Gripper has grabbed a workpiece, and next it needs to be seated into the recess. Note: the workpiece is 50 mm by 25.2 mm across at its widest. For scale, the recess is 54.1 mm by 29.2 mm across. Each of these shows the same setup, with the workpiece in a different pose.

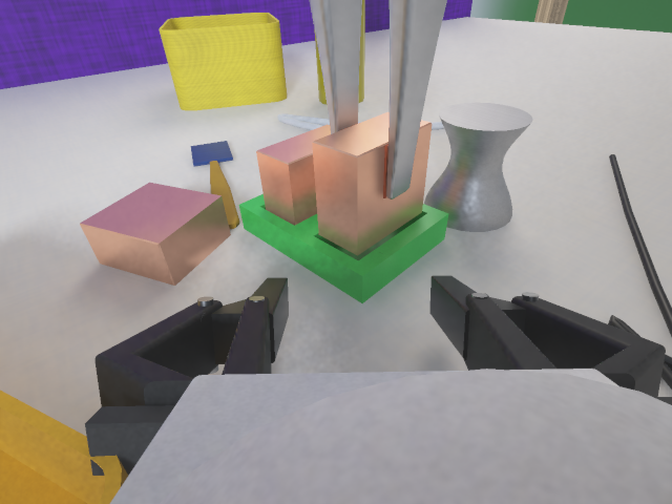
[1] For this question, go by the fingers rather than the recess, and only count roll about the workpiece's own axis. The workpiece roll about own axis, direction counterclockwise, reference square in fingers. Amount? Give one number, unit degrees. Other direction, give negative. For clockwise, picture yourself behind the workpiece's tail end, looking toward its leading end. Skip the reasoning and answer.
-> 0.0

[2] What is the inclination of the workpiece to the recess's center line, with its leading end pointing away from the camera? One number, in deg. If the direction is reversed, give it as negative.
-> 0.0

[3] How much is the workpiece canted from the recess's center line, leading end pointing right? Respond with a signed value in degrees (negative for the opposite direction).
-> 0.0

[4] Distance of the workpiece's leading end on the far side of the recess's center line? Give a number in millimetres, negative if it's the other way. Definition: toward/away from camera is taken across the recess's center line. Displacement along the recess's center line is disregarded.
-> 0
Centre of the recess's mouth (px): [372, 224]

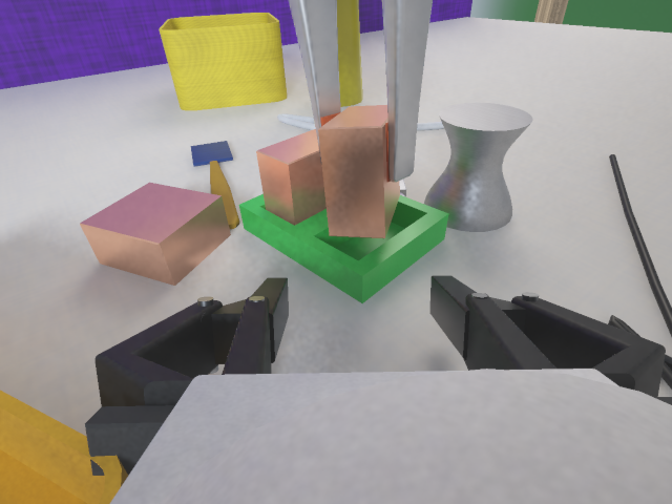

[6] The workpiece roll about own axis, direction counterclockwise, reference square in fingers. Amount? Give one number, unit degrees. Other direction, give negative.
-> +29.8

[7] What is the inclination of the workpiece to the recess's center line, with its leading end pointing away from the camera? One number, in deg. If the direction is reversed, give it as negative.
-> -7.7

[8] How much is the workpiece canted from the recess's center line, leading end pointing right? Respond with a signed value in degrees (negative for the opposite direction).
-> +3.5

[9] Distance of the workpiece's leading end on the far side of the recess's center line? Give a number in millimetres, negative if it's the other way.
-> -1
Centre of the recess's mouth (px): [372, 224]

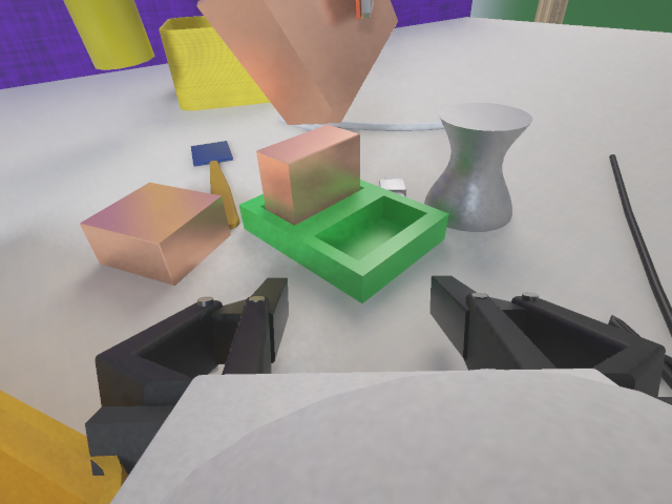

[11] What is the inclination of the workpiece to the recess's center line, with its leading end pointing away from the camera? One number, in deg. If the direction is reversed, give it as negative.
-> +20.3

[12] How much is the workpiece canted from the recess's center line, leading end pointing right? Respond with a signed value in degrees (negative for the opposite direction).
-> +25.2

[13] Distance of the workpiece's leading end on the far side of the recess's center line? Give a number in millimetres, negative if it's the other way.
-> -10
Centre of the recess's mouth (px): [372, 224]

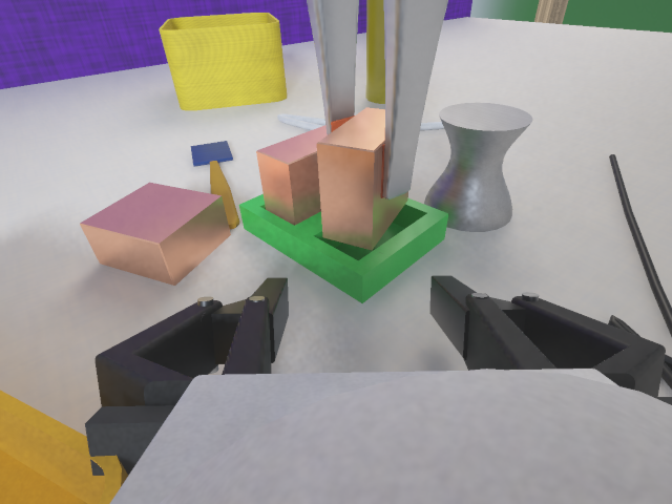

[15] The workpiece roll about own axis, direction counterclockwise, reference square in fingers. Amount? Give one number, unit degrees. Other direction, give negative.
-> +28.4

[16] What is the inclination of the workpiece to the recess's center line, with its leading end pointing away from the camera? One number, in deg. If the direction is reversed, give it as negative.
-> 0.0

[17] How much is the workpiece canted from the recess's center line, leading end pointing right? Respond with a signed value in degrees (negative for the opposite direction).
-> +0.1

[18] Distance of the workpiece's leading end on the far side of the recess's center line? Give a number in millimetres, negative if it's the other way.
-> +4
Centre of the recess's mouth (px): [372, 224]

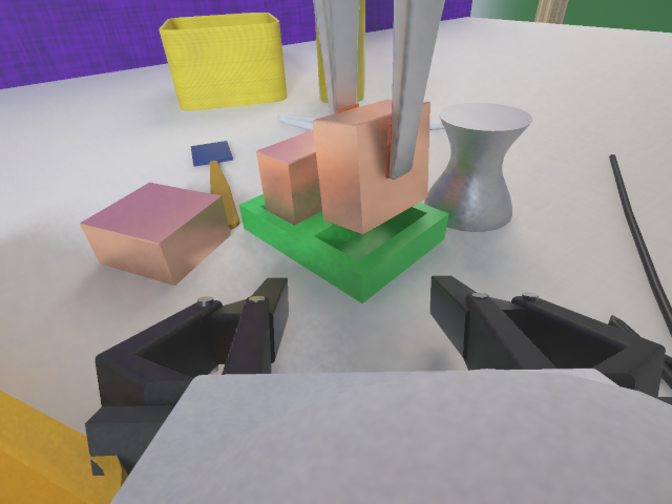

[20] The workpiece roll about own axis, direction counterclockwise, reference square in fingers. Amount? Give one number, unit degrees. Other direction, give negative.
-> -0.2

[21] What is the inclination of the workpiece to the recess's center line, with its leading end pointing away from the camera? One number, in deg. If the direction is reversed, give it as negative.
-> -6.7

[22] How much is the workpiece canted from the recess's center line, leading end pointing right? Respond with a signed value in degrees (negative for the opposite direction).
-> +3.7

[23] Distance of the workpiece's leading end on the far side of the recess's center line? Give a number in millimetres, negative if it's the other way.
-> +3
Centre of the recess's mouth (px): [372, 224]

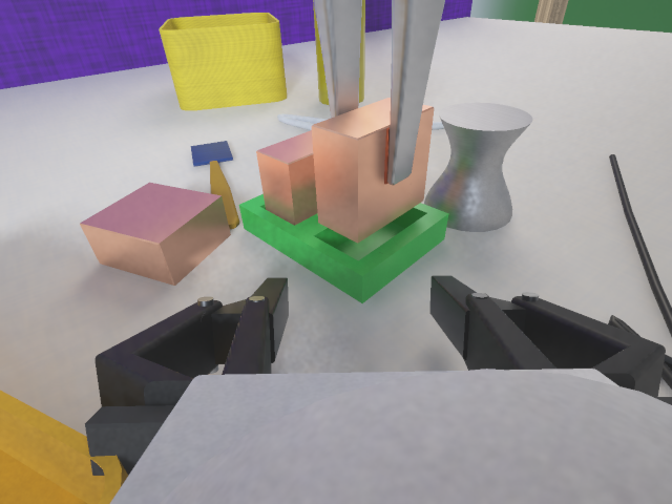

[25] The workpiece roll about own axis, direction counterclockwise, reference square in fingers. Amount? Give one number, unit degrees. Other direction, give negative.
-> 0.0

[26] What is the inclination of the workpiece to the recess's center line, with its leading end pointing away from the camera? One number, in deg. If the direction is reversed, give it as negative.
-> 0.0

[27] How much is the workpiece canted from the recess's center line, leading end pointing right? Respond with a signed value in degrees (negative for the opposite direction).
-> 0.0

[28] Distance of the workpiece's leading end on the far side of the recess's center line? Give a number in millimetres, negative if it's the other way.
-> 0
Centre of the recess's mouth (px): [372, 224]
